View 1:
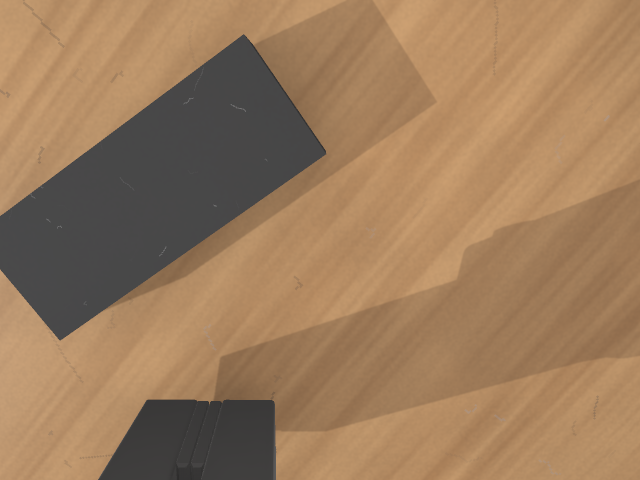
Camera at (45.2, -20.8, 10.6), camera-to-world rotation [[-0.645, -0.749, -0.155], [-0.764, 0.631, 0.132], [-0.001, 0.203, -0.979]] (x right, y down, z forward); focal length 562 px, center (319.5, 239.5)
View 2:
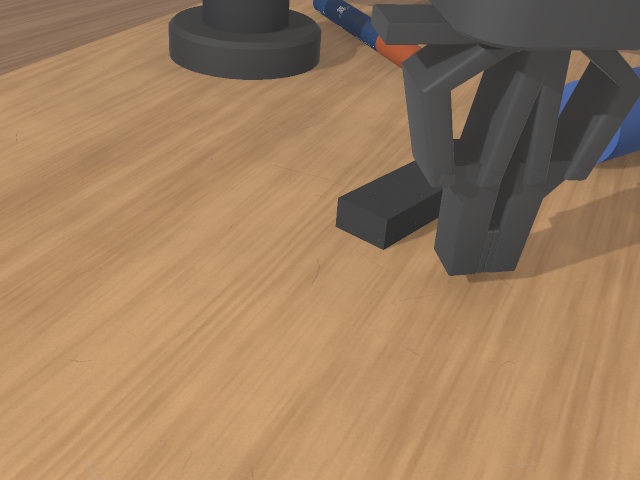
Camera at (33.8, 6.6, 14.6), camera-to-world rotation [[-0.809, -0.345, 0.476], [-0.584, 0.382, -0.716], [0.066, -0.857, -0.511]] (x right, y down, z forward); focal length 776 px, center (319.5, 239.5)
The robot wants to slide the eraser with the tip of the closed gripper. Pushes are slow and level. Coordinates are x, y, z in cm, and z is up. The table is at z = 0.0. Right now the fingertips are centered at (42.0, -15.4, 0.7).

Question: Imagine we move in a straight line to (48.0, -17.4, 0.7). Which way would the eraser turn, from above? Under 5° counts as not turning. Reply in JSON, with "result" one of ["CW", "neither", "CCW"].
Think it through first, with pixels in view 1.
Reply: The push goes from (212, 433) to (67, 124).
In view 1, it goes mostly up.
The center of mass is at (157, 191).
The push's line passes left of the center of mass.
Pushing up, left of the center of mass, turns it clockwise.
Answer: {"result": "CW"}

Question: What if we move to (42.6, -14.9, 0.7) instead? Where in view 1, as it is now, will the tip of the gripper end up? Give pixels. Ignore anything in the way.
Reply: (174, 427)

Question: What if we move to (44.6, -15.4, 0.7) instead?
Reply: (117, 336)

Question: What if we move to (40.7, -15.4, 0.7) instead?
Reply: (256, 479)

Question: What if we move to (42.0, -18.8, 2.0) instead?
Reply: (354, 350)
